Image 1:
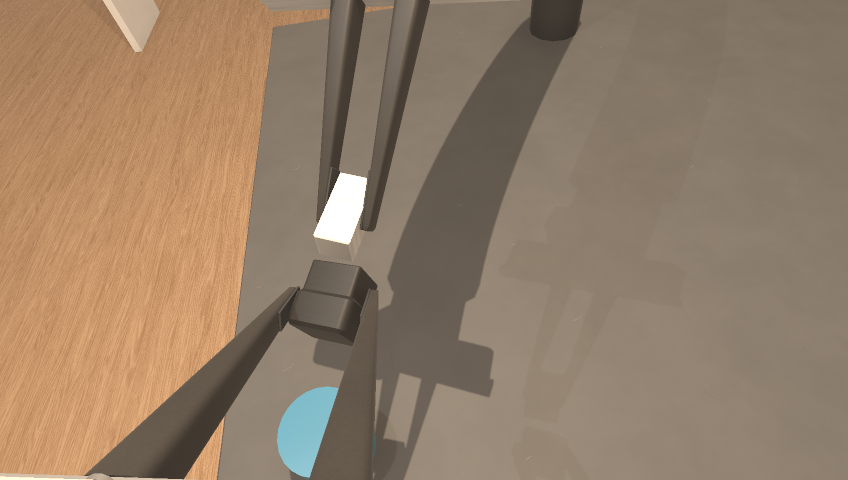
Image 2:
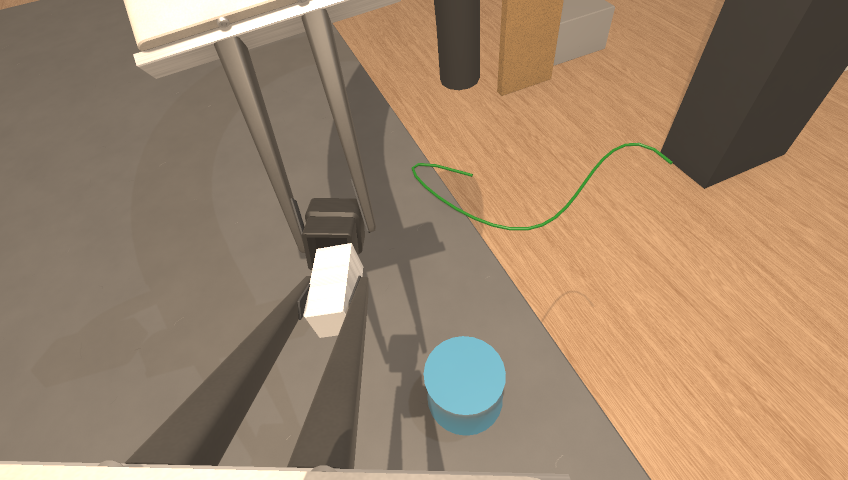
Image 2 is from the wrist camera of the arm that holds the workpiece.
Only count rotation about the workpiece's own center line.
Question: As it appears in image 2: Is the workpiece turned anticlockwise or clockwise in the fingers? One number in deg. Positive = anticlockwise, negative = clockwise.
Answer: 13
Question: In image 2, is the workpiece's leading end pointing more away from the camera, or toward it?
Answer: away
